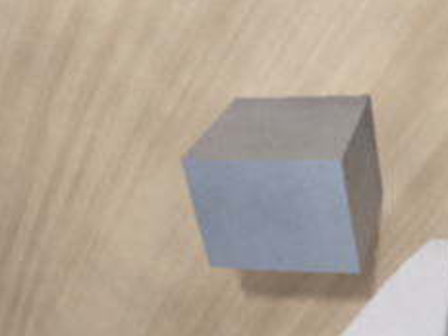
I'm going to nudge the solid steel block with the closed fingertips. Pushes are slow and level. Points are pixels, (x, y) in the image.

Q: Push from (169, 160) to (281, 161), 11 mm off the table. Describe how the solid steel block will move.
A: It slides along with almost no turn.
